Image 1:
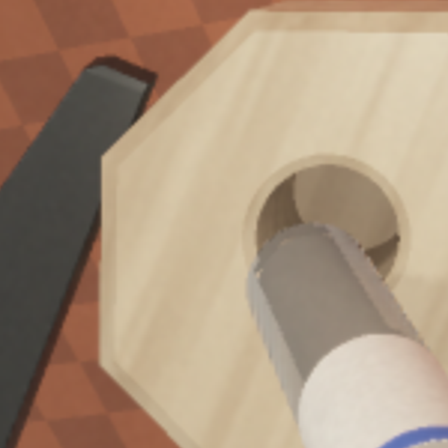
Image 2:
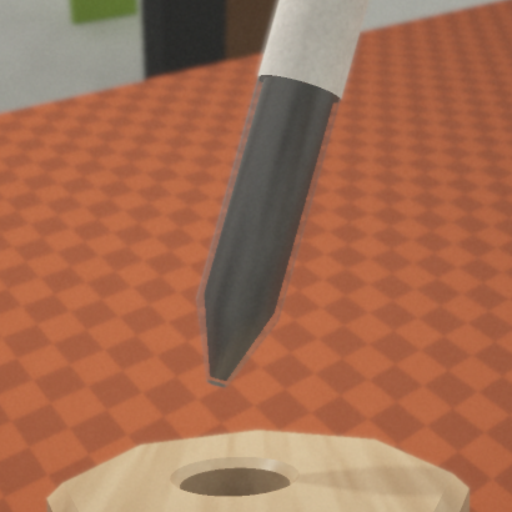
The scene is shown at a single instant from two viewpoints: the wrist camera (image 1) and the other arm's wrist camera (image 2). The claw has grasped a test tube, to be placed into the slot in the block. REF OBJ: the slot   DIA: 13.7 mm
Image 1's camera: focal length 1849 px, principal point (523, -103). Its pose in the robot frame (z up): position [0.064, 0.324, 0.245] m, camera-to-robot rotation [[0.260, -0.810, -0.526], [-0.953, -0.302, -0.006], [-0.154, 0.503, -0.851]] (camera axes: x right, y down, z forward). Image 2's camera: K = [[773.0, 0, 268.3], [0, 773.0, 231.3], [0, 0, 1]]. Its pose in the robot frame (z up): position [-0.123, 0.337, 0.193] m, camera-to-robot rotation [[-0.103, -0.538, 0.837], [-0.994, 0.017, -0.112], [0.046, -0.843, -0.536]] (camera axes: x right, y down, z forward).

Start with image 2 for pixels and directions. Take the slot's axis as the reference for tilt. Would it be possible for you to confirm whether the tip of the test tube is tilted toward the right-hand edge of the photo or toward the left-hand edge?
It is tilted toward the left-hand edge.

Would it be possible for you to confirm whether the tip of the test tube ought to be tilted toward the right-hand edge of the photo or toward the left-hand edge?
It ought to be tilted toward the right-hand edge.

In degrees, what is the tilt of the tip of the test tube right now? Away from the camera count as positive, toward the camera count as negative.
+2°
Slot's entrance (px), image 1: (326, 238)
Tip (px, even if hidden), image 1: (292, 252)
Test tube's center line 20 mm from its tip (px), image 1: (331, 325)
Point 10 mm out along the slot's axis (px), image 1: (316, 256)
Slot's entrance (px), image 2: (234, 475)
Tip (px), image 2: (216, 383)
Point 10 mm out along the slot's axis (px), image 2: (233, 394)
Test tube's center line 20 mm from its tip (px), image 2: (260, 228)
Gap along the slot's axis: 11.3 mm
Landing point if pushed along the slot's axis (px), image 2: (218, 475)
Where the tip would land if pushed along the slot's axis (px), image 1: (305, 231)
